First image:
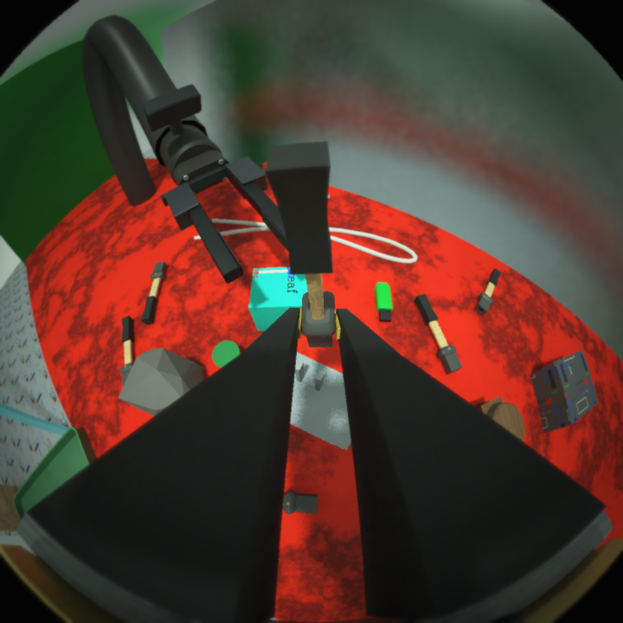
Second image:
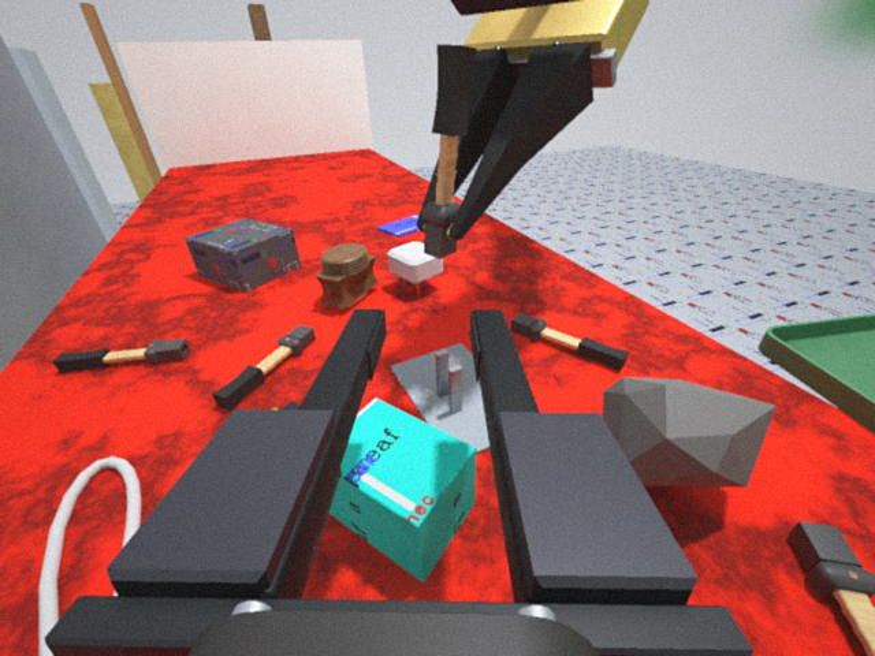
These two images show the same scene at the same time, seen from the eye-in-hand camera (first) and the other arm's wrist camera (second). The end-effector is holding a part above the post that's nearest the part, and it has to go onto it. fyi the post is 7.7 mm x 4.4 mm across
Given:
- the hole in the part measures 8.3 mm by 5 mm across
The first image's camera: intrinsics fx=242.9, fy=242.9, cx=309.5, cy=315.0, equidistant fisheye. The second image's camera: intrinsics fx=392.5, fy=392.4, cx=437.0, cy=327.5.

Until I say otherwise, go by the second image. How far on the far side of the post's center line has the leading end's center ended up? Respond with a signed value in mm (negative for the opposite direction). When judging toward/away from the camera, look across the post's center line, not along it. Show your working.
The second image: leading end at x=439, y=252, post at x=441, y=352
The first image: leading end at x=320, y=333, post at x=320, y=375
Let g be the gap along the axis, d the offset away from the second image's camera, and s the offset to the right in the second image
s ≈ 0.9 mm
In the second image it looks 52.2 mm out along the axis: 0.8 g + 0.6 d = 52.2
In the first image it looks 20.3 mm out along the axis: 0.29 g - 0.69 d - 0.66 s = 20.3
Solving: g = 66.9 mm, d = -2.2 mm
=> -2.2
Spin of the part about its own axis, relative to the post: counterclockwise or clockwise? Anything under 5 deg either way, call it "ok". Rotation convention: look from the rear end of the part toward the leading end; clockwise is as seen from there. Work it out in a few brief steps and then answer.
Across its leading end, its midline runs from x=431, y=249 to x=448, y=255
Matched to the post, that would run from x=435, y=248 to x=445, y=256
So it's rolled about 26° counterclockwise
=> counterclockwise
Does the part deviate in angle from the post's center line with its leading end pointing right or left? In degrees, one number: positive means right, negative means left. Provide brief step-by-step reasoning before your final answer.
Leading end at x=439, y=252
50 mm back along its center line: x=448, y=149
If it were straight, that would be at x=436, y=149
The difference has a component of 11.7 px right
At about 2.19 px/mm, that's 11.7 / 2.19 = 5.3 mm
Its rear end leans asin(5.3 / 50) = 6° that way, so its leading end points left
=> -6
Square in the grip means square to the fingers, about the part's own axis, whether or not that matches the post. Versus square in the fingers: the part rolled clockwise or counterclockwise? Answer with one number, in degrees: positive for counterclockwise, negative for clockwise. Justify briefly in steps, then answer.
Across its leading end, its midline runs from x=431, y=249 to x=448, y=255
Square in the fingers, that would run from x=431, y=249 to x=448, y=255
So it's rolled about 0°
=> 0
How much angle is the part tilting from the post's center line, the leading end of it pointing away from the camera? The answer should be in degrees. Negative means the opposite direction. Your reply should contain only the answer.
-1
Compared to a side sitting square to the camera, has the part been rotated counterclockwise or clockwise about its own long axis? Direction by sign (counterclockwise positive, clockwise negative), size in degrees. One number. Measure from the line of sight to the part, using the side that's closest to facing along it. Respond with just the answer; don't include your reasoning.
-35
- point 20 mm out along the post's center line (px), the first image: x=321, y=366
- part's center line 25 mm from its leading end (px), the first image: x=317, y=309
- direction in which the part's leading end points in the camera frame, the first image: [0.08, 0.45, 0.89]
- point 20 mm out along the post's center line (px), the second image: x=440, y=325
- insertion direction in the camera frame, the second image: [0.03, 0.84, 0.55]
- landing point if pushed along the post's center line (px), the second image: x=443, y=354
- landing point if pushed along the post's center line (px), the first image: x=317, y=373
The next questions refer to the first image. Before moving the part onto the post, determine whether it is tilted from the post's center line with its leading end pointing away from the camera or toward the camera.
away
